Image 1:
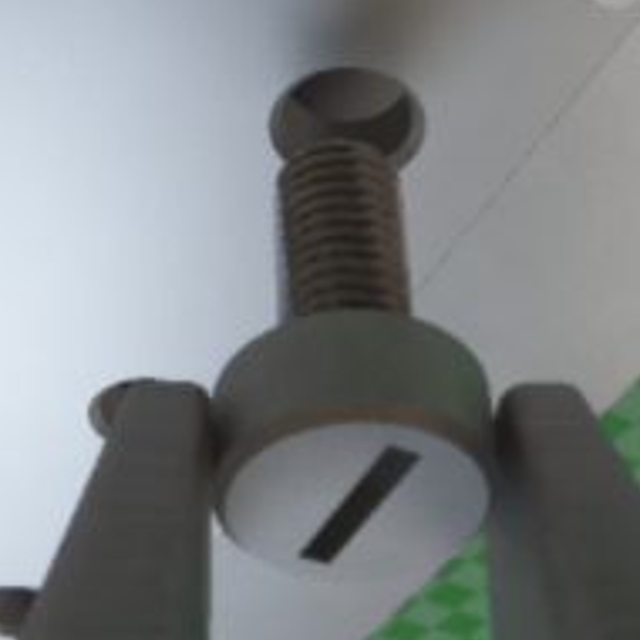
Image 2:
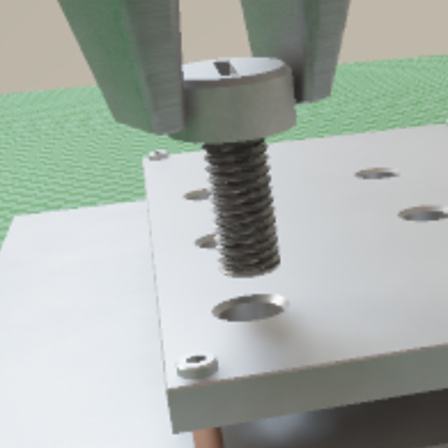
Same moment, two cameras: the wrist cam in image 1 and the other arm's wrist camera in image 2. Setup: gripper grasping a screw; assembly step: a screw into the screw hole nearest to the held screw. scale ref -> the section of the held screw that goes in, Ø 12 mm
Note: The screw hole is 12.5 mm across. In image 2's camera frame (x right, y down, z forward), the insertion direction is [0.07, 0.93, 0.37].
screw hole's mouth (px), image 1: (347, 128)
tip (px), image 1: (337, 187)
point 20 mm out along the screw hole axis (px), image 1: (350, 286)
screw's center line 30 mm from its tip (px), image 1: (353, 439)
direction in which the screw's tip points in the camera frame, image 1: [-0.05, -0.80, 0.60]
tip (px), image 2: (250, 267)
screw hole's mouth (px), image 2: (250, 307)
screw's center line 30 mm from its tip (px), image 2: (230, 107)
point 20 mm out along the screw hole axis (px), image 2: (238, 205)
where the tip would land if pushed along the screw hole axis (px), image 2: (255, 305)
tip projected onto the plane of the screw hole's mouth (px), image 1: (336, 129)

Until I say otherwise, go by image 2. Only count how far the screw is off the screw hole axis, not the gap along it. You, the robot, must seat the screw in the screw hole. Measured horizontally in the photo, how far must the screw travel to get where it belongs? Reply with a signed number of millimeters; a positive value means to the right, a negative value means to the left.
-0.8 mm

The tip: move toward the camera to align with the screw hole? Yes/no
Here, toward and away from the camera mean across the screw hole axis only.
yes

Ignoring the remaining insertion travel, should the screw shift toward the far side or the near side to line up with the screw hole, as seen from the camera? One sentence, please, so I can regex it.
It should shift toward the near side.

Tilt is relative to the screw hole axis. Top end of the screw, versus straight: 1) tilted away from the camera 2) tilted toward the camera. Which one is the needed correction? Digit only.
1
